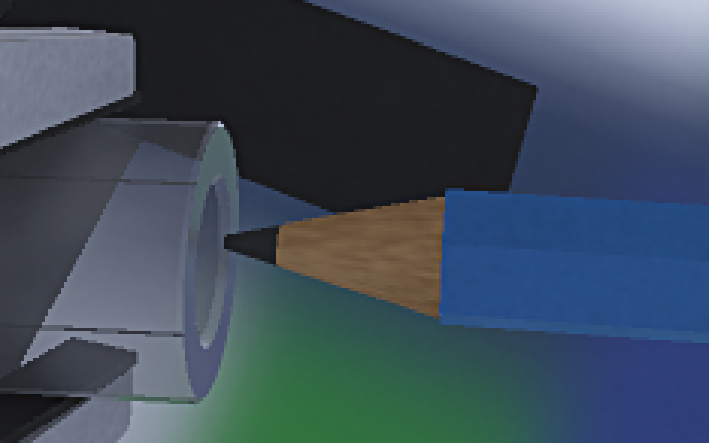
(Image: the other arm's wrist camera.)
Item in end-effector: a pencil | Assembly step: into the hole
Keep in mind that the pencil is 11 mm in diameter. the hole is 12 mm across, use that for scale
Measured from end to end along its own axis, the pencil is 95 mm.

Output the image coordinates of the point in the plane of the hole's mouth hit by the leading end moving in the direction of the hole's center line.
(213, 241)
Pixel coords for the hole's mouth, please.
(213, 259)
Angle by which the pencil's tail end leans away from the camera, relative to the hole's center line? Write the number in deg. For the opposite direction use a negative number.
1
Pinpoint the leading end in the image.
(225, 241)
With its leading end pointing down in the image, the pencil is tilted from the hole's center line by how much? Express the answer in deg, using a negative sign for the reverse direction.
-1
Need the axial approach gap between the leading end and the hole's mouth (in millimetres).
1.0 mm
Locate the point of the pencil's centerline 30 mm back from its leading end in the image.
(594, 266)
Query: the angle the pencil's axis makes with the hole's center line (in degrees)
1°
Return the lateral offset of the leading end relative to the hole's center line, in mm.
1.6 mm
